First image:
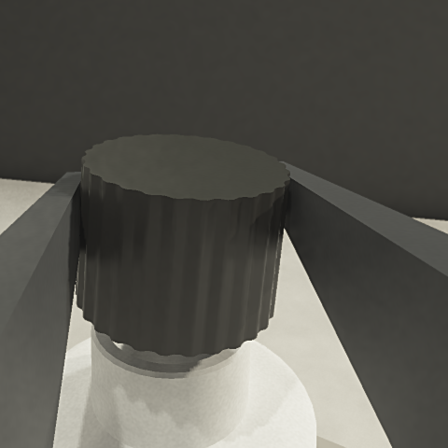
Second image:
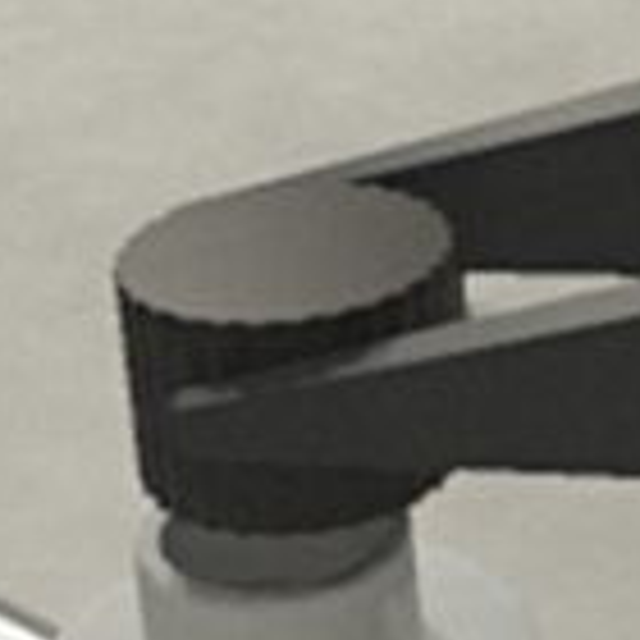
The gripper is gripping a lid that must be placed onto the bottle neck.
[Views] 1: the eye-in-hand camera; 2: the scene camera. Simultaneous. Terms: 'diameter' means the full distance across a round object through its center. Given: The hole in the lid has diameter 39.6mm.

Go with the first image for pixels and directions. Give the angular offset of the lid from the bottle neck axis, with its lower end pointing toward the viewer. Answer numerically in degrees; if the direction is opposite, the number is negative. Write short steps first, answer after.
Lower end at (175, 291)
30 mm back along its center line: (186, 163)
If it were straight, that would be at (179, 163)
The difference has a component of 0.0 px away from the viewer
At about 1.43 px/mm, that's 0.0 / 1.43 = 0.0 mm
Its tail end leans asin(0.0 / 30) = 0° that way
Final answer: 0

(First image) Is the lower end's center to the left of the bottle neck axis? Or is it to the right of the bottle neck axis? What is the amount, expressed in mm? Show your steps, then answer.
Lower end at (175, 291), bottle neck at (172, 320)
Gap along the axis ≈ 10.4 mm
Pushed straight on, it lands at (174, 333)
Its miss has a component of 2.8 px to the right
Scale that way ≈ 4.31 px/mm
Offset = 2.8 / 4.31 = 0.6 mm
Final answer: right, 0.6 mm

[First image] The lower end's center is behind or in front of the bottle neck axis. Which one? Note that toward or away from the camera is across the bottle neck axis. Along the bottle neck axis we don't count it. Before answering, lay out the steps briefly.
The first image: lower end at (175, 291), bottle neck at (172, 320)
The second image: lower end at (303, 456), bottle neck at (272, 527)
Let g be the gap along the axis, d the offset away from the first image's camera, and s the offset to the right in the first image
s ≈ 0.7 mm
In the first image it looks 5.8 mm out along the axis: 0.84 g + 0.55 d = 5.8
In the second image it looks 5.2 mm across the axis (right is positive): -0.99 d + 0.12 s = 5.2
Solving: g = 10.3 mm, d = -5.2 mm
Final answer: in front
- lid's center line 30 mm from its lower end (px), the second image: (283, 252)
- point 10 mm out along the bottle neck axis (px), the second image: (265, 463)
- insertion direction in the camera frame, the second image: [0.04, 0.90, 0.43]
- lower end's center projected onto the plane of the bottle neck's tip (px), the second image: (310, 522)

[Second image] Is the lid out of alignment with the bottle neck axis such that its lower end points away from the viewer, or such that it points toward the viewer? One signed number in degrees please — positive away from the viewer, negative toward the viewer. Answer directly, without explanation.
-3

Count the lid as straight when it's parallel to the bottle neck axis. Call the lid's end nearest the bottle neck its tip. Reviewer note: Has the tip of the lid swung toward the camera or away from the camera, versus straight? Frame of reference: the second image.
The tip has swung 3° toward the camera.

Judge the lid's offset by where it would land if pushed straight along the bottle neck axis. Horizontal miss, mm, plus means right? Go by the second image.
5.2 mm

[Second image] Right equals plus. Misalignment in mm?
5.2 mm
